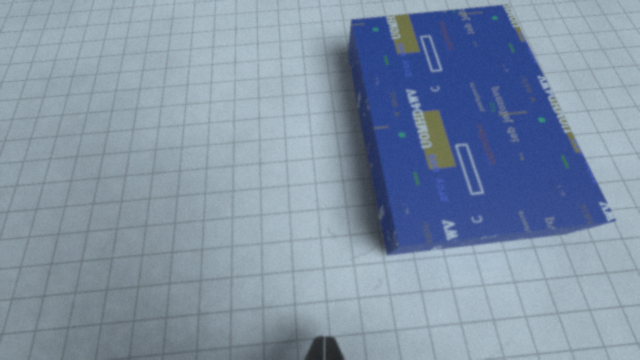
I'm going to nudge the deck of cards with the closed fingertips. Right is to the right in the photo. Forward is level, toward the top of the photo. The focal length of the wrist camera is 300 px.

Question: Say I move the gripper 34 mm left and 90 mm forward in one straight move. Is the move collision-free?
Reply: Yes

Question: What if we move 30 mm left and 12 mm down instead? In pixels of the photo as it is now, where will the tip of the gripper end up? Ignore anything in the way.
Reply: (236, 335)
